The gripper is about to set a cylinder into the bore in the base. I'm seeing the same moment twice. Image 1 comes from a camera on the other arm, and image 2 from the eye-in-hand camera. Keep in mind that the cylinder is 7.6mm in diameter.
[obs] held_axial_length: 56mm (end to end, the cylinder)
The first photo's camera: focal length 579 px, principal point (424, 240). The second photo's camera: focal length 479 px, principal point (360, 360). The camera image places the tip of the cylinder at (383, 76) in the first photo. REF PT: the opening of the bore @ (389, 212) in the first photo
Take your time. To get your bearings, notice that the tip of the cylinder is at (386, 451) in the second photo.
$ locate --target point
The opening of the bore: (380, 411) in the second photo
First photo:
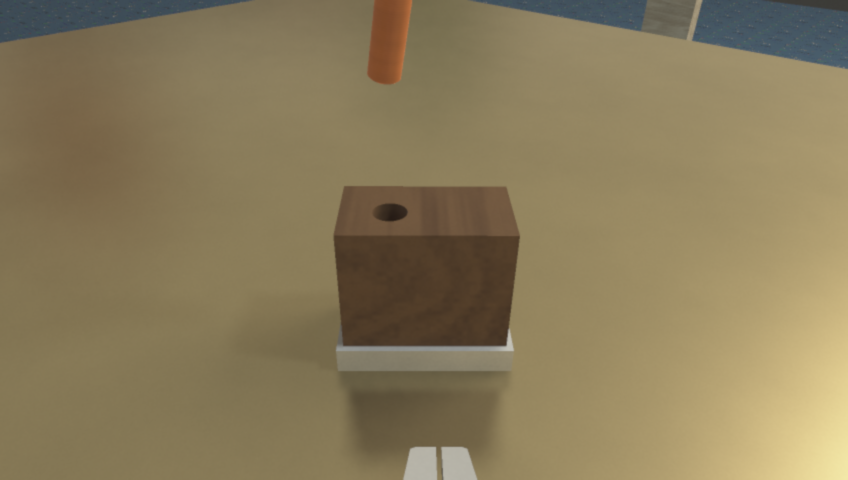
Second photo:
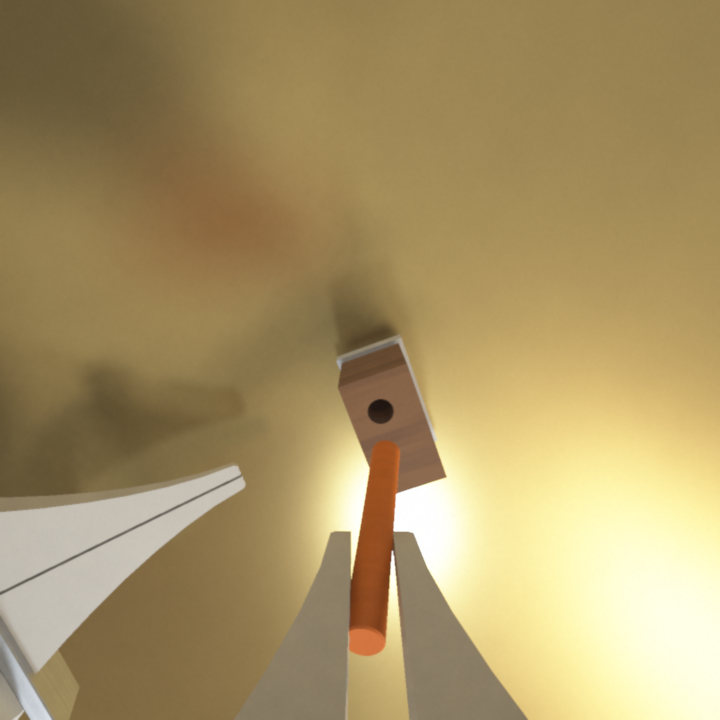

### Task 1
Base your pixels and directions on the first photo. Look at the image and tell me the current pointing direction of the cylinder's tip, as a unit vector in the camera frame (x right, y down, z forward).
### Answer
[-0.16, 0.72, 0.68]
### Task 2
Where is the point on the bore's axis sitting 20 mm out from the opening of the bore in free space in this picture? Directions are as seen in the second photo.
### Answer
(383, 433)
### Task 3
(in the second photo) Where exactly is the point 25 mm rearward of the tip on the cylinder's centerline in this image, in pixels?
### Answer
(378, 515)
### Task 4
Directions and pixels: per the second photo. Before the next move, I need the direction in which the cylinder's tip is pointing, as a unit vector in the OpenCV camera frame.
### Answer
[0.12, -0.41, 0.90]
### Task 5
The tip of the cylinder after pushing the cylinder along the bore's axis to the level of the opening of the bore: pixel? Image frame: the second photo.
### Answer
(380, 409)
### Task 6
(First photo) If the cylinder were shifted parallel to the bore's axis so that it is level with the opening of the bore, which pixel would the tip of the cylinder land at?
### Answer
(387, 211)
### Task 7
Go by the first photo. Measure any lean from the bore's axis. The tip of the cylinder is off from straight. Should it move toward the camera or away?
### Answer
toward
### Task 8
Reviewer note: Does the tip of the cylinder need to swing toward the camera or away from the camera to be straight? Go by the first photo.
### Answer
The tip needs to swing 11° toward the camera.
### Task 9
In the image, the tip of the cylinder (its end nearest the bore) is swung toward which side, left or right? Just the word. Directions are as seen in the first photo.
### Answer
left
